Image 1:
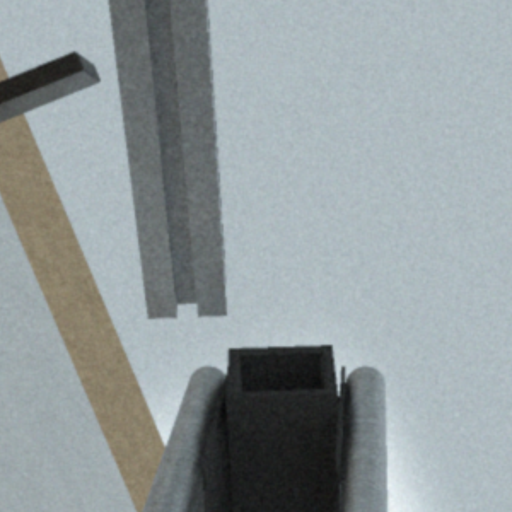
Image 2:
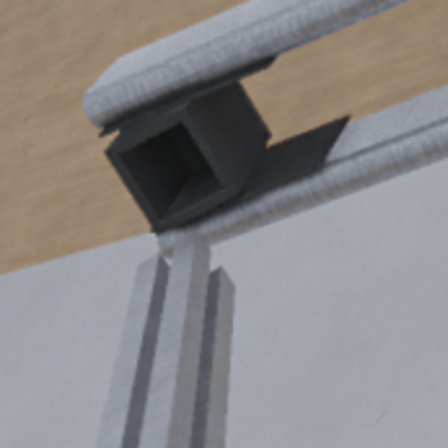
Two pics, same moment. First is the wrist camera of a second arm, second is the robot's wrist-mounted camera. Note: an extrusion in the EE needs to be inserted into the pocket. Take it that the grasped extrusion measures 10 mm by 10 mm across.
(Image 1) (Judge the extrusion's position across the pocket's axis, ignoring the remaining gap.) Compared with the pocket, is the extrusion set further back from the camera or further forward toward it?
Further back

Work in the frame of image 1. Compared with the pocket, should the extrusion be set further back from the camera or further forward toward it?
Further forward

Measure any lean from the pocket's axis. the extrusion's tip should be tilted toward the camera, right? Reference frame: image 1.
yes

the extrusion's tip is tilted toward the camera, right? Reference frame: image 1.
no

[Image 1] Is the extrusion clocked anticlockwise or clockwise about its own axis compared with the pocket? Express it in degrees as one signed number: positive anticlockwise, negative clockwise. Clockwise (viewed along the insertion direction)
1
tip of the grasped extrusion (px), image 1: (188, 293)
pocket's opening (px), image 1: (281, 369)
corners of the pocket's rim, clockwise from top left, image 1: (239, 352), (321, 350), (325, 387), (238, 390)
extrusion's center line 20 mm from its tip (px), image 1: (175, 159)
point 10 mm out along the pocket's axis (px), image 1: (279, 301)
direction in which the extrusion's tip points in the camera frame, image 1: [-0.03, 0.74, 0.67]
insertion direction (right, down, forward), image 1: [-0.01, 0.88, 0.48]
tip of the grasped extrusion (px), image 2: (186, 275)
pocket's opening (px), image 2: (170, 173)
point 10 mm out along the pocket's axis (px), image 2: (152, 199)
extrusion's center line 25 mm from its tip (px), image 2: (178, 333)
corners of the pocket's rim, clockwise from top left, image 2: (118, 156), (181, 122), (223, 189), (160, 222)
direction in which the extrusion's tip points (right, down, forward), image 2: [-0.01, -0.42, 0.91]
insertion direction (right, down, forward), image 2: [0.19, -0.52, 0.83]
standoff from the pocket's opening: 10.7 mm
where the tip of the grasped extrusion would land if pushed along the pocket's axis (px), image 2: (204, 245)
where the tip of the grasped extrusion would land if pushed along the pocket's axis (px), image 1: (193, 367)
